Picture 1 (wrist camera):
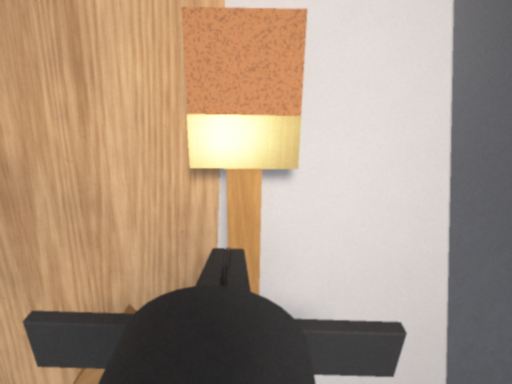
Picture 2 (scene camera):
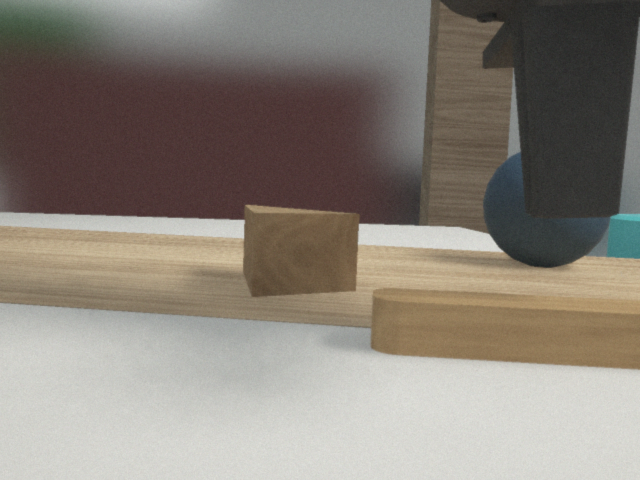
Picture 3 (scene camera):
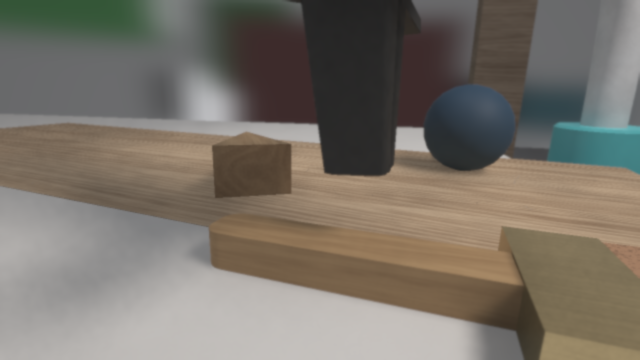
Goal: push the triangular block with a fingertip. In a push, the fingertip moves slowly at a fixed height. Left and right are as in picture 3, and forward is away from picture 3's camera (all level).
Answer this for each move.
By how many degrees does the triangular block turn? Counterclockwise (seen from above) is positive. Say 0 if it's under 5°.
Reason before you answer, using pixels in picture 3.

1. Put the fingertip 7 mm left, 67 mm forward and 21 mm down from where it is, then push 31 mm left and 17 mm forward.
Center of mass: [250, 163]
Path: [328, 180] to [269, 171]
The line of the push goes through the center of mass.
That leaves almost no lever to turn it.
Answer: 0
